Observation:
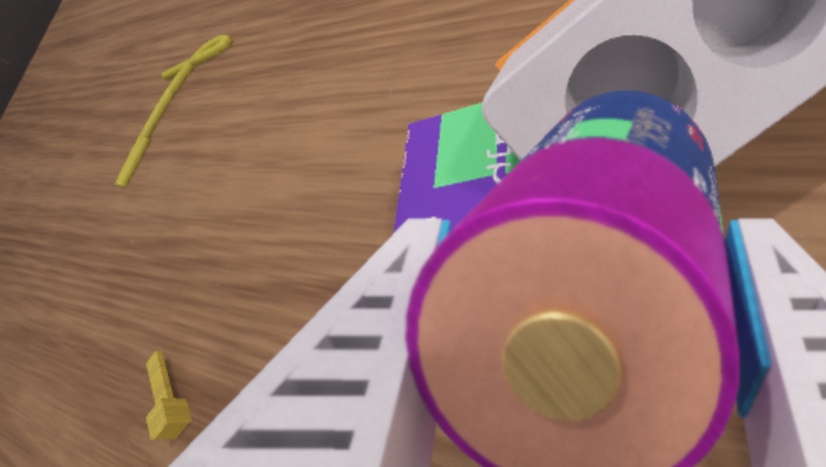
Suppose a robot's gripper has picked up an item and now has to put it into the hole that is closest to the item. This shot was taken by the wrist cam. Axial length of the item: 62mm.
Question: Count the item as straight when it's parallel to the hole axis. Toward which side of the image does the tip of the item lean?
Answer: Right
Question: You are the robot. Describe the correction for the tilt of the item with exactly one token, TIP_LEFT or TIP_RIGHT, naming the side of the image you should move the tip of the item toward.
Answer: TIP_LEFT
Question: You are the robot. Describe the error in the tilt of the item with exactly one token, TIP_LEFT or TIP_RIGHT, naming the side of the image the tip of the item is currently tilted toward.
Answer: TIP_RIGHT
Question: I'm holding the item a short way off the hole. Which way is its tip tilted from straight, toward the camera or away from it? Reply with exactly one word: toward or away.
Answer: away
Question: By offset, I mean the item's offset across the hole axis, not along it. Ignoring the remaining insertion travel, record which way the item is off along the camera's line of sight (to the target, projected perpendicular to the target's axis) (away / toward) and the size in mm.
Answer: Away, 2.4 mm
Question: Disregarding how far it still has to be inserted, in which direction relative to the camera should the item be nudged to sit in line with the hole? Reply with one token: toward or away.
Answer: toward
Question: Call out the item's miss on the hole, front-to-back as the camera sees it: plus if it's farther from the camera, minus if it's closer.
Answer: +2.4 mm
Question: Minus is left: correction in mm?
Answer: 4.7 mm
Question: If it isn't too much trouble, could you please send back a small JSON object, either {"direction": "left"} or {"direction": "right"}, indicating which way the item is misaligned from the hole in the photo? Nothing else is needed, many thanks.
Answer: {"direction": "left"}
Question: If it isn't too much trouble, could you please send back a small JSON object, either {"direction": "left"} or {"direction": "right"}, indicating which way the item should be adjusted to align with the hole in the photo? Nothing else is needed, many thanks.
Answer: {"direction": "right"}
